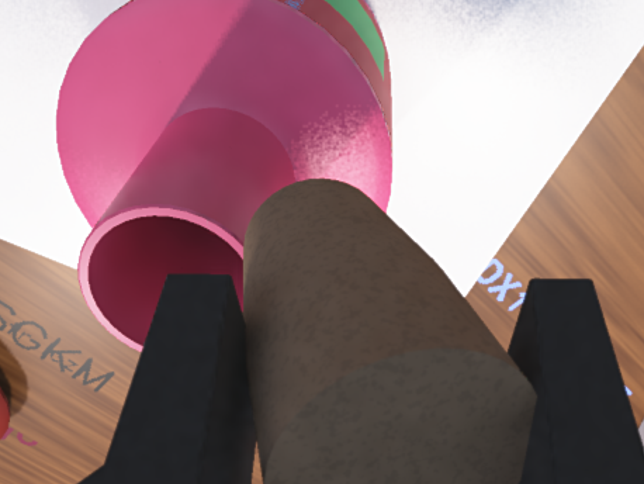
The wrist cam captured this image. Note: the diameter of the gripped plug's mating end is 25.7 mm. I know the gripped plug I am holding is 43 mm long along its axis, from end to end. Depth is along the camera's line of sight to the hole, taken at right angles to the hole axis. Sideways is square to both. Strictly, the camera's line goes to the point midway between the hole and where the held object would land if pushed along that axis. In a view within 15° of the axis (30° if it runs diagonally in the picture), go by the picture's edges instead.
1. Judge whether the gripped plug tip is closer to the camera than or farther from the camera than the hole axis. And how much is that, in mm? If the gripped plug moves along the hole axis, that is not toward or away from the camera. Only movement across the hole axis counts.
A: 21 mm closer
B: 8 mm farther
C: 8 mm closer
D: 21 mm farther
A

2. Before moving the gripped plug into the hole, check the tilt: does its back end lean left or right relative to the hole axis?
Right

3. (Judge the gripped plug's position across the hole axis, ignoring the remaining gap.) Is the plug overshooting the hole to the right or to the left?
right

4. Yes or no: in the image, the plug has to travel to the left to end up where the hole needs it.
Yes

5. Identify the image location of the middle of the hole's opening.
[173, 291]

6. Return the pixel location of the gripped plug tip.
[316, 246]

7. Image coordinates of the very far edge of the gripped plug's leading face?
[295, 305]

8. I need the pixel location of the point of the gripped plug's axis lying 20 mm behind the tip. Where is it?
[350, 326]

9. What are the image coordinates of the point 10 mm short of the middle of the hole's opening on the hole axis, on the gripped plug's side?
[156, 327]

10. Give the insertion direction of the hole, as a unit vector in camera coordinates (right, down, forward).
[-0.01, -0.61, 0.79]

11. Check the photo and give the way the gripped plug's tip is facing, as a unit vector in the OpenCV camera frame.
[-0.29, -0.59, 0.75]

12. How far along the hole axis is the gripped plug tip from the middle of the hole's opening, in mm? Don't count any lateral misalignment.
8 mm

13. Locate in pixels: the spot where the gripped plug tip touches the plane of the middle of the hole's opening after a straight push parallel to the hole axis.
[320, 221]

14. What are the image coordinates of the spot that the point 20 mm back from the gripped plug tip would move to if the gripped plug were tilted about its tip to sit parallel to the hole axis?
[303, 328]
